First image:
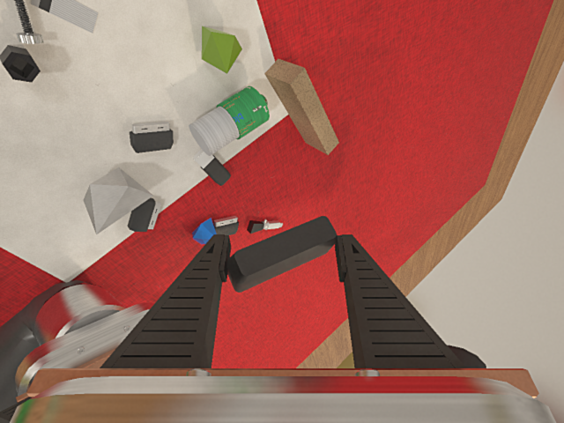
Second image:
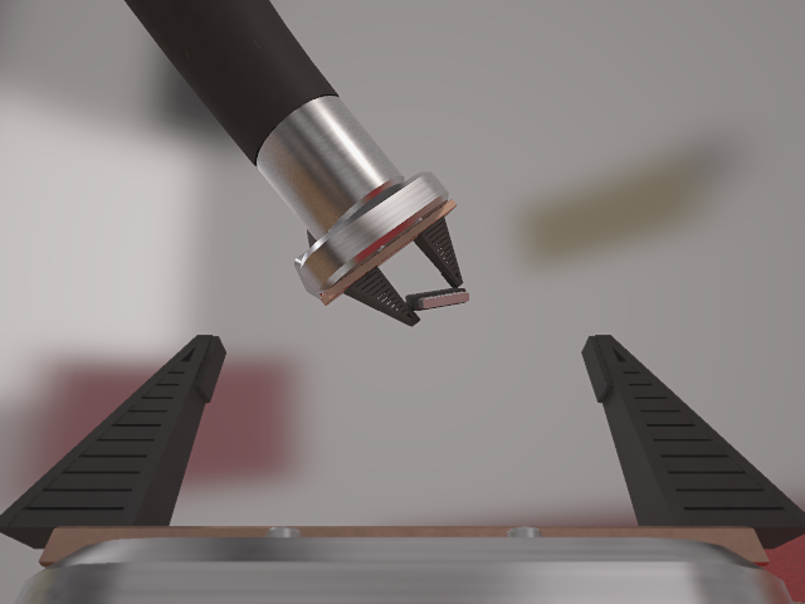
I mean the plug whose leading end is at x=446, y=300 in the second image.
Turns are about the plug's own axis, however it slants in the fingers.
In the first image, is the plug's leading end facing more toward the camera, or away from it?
away

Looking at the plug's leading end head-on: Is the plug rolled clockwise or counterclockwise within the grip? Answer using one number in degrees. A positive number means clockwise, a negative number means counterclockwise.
26

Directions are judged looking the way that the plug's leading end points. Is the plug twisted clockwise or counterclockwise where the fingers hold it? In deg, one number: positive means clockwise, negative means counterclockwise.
-26

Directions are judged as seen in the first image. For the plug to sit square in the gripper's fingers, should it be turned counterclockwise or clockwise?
clockwise

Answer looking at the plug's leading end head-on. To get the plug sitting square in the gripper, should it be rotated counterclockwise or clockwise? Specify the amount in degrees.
26° counterclockwise

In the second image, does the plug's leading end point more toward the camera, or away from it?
toward
